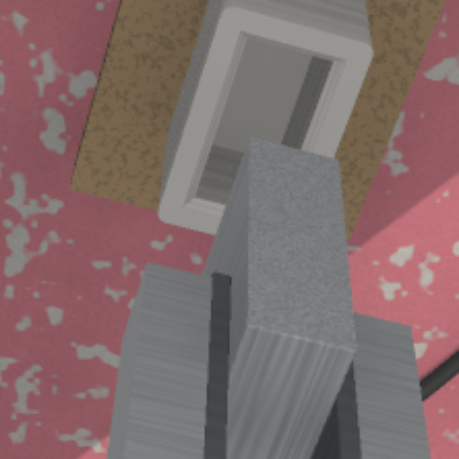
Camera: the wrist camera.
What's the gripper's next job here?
It's lined up and straight, so guide it straight in.
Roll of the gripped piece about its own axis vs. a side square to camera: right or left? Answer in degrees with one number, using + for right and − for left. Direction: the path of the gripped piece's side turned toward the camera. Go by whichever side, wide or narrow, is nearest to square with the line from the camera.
17
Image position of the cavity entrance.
(262, 136)
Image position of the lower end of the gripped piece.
(263, 232)
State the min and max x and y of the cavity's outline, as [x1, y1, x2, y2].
[194, 42, 333, 223]
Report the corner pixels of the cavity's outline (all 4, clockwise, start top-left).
(247, 42), (333, 66), (275, 223), (194, 202)
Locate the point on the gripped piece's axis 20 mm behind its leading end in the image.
(263, 334)
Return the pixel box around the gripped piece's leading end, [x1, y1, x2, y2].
[192, 135, 338, 321]
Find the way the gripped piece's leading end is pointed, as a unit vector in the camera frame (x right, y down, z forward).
[-0.02, -0.50, 0.87]
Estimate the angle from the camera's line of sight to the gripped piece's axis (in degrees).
34
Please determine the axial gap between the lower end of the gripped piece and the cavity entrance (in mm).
22.9
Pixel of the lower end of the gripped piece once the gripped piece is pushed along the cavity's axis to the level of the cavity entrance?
(263, 137)
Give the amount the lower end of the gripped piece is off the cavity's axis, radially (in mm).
0.2
